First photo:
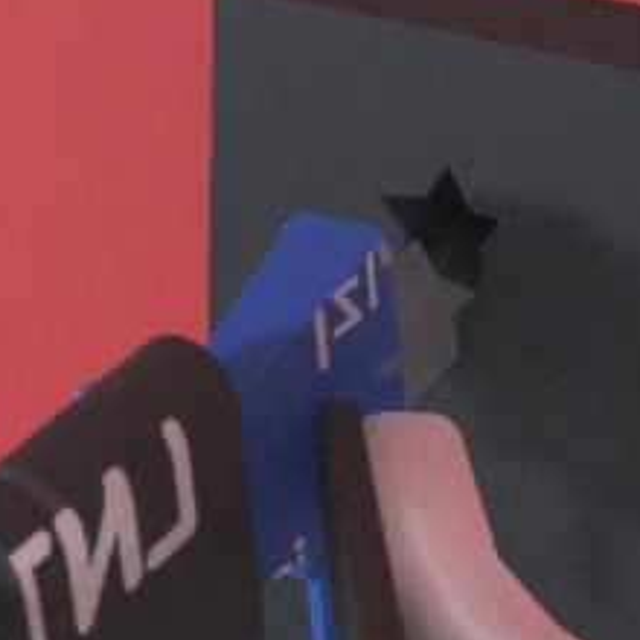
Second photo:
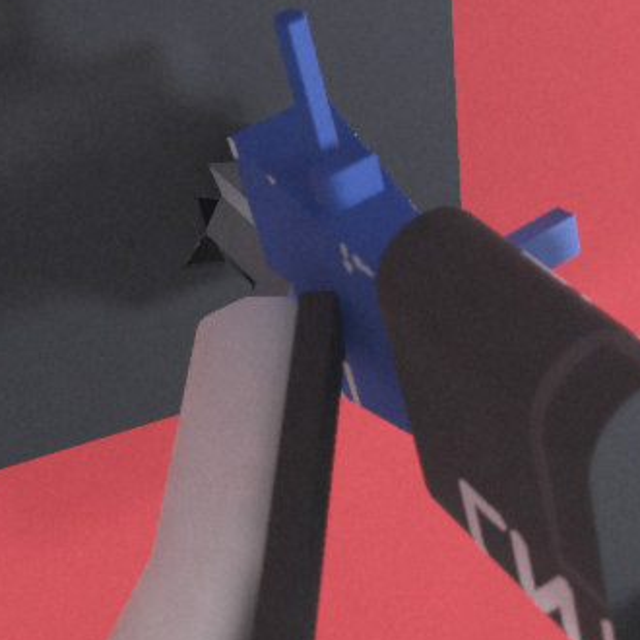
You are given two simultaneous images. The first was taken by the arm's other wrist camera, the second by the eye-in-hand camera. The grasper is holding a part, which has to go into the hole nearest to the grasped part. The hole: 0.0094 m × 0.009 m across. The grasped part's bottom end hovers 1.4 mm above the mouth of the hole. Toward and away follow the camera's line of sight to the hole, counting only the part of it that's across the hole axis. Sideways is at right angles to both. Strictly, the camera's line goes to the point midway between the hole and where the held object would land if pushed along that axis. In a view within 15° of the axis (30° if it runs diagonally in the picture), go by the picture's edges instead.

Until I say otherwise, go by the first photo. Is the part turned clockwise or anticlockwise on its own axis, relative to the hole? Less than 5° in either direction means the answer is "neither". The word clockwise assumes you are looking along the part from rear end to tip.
anticlockwise
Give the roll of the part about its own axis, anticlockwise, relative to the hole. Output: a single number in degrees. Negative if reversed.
8
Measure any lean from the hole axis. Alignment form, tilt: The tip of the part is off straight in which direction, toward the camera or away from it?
The tip is off straight by 6° toward the camera.
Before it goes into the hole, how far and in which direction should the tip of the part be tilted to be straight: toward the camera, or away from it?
6° away from the camera
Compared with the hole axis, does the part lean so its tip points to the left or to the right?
right
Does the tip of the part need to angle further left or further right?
Further left
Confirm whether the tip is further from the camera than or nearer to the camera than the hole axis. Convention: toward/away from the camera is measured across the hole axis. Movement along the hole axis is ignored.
further
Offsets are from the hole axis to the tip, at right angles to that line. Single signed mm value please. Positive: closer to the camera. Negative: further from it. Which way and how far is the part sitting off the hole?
-4.5
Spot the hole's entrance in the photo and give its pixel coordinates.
(444,232)
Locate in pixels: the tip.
(422,297)
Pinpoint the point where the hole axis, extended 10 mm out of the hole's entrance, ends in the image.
(393,306)
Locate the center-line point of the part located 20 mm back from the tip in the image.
(260,448)
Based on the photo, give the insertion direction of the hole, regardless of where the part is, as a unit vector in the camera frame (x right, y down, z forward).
[0.37, -0.36, 0.86]
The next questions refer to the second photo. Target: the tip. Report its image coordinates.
(252,188)
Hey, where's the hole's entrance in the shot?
(243,233)
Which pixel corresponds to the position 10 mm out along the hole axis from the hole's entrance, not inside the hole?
(285,304)
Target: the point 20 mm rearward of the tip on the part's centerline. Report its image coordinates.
(398,316)
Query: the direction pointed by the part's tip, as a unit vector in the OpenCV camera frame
[-0.59, -0.43, 0.69]
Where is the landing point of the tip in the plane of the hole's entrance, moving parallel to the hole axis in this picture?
(247,179)
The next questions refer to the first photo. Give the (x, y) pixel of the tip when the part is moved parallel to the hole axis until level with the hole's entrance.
(429,286)
